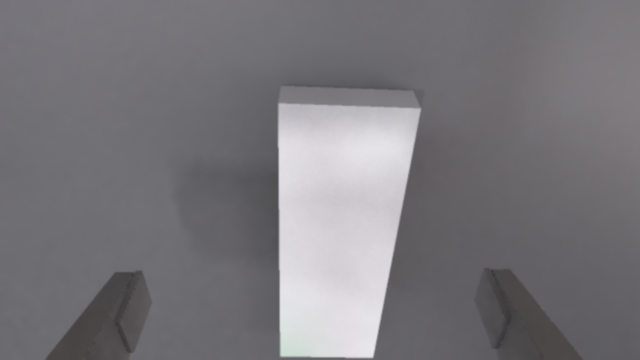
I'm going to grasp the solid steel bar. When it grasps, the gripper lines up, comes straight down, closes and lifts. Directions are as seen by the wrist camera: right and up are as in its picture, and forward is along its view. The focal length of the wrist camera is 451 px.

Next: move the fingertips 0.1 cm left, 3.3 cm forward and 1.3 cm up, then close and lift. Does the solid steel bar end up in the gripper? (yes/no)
yes
